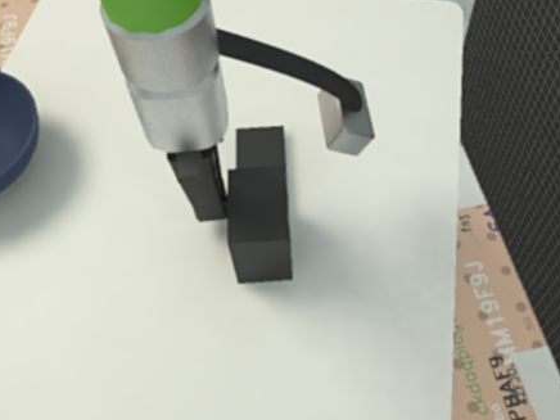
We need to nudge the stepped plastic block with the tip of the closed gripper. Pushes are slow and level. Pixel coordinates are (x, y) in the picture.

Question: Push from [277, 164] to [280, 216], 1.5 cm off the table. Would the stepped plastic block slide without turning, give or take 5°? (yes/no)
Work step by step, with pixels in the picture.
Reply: In the picture, it goes mostly down.
The center of mass is at [261, 215]. Projected to the push's height, it's at [262, 224].
The push's line passes right of the center of mass.
Pushing down, right of the center of mass, turns it clockwise.
Answer: no
